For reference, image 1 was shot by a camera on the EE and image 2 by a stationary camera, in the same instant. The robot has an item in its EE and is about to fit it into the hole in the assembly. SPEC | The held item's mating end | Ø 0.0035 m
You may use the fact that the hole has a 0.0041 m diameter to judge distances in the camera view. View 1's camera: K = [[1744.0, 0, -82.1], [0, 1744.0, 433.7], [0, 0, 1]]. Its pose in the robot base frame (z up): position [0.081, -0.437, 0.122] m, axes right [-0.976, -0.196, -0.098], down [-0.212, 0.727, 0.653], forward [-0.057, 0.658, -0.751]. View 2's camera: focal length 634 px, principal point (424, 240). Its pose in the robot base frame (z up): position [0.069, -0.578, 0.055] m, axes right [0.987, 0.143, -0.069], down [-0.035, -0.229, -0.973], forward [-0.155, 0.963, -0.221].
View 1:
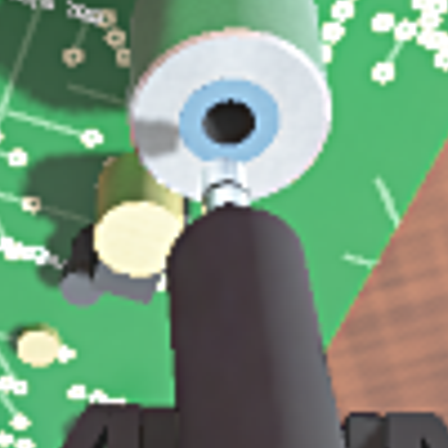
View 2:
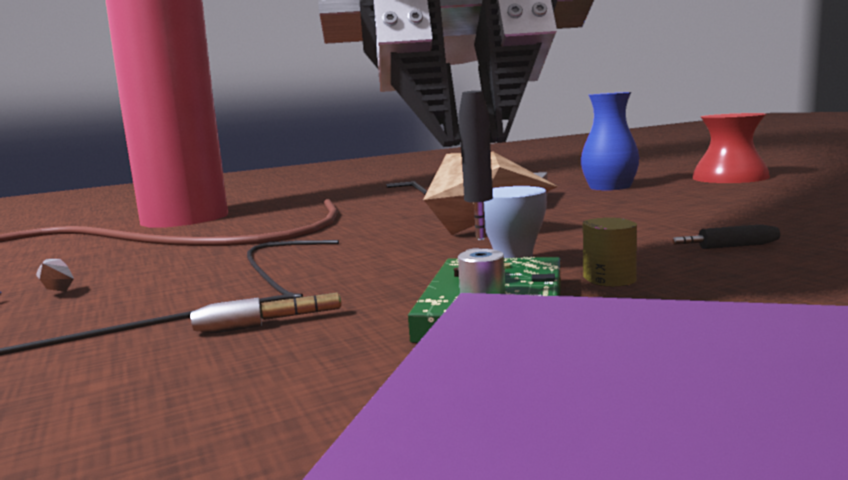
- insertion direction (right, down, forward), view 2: [0.07, 0.97, 0.22]
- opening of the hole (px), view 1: (229, 122)
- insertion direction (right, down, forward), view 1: [0.10, -0.65, 0.75]
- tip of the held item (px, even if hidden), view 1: (221, 175)
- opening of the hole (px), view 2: (480, 254)
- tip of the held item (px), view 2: (481, 238)
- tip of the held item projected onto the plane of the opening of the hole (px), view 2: (481, 253)
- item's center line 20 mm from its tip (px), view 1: (241, 312)
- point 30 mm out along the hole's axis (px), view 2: (476, 166)
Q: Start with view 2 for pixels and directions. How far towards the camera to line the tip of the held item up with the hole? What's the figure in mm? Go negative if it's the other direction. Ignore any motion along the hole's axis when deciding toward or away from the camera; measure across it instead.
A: 2
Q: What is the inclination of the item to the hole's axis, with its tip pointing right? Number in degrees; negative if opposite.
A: 1
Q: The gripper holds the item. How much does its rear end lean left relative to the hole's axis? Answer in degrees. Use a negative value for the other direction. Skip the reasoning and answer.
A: 1
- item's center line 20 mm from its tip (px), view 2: (477, 181)
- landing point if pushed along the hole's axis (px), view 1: (219, 139)
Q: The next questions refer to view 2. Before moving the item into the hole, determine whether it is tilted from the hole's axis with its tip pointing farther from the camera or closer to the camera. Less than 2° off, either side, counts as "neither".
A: farther
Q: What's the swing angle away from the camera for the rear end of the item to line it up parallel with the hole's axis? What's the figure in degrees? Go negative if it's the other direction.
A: 5
